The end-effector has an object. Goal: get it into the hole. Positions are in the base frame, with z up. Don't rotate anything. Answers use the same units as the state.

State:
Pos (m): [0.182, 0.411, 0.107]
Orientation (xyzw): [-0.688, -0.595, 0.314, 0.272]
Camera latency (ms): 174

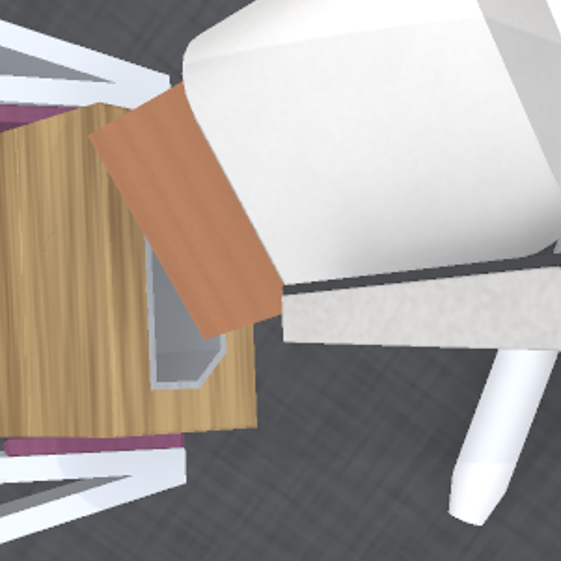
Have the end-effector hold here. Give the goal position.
[0.182, 0.411, 0.107]
